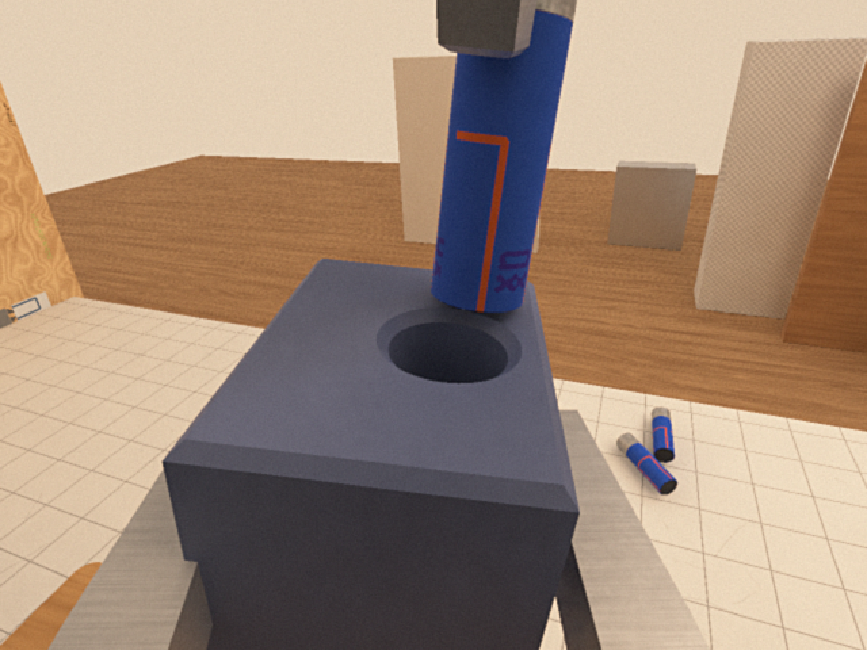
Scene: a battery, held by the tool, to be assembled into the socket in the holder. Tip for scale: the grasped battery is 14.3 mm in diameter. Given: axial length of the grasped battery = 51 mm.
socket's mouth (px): (449, 341)
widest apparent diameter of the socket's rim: 122 px
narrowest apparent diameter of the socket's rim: 62 px
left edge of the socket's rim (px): (389, 333)
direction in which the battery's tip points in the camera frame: [-0.11, 0.93, 0.36]
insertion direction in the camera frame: [-0.08, 0.88, 0.47]
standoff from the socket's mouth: 0.9 mm
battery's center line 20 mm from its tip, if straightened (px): (493, 165)
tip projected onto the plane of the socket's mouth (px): (475, 302)
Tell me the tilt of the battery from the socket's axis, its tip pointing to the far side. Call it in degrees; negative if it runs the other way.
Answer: -7
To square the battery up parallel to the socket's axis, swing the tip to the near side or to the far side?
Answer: far side
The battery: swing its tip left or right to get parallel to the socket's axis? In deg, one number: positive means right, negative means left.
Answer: 1
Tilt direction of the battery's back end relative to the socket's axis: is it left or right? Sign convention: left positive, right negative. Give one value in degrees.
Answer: -1
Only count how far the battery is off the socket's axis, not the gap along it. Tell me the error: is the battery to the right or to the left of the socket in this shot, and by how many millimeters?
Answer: To the right, 3.1 millimeters
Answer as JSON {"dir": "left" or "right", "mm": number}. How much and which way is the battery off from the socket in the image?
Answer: {"dir": "right", "mm": 3.1}
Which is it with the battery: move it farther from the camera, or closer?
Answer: Move it closer to the camera, 12.6 mm.
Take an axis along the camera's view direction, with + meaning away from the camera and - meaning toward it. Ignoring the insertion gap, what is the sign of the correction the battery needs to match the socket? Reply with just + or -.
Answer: -
